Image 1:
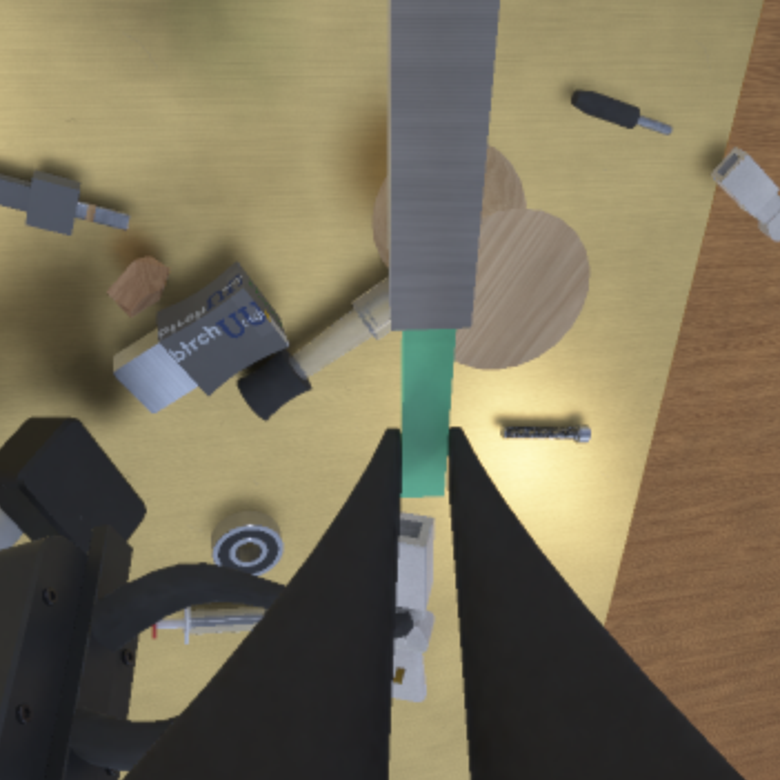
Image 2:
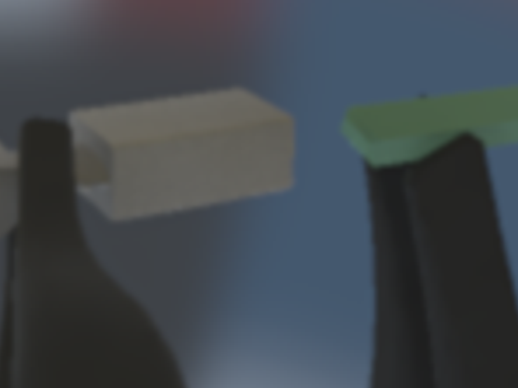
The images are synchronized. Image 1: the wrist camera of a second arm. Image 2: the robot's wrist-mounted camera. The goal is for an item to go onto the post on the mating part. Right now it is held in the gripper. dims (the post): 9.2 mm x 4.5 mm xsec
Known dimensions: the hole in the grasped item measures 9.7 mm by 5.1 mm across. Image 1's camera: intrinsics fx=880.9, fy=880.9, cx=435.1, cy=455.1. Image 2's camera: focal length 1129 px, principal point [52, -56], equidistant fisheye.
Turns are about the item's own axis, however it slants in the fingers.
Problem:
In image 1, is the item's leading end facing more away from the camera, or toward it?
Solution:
toward

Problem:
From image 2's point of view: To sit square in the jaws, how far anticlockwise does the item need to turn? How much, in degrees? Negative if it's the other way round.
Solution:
-17

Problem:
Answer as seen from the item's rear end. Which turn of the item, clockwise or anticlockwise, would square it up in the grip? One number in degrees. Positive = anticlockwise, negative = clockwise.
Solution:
-17

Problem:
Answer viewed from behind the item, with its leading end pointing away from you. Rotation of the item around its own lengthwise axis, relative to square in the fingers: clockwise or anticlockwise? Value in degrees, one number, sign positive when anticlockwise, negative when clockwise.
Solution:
17

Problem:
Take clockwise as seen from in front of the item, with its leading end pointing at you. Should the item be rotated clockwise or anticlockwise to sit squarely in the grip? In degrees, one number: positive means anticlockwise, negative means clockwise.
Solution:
17
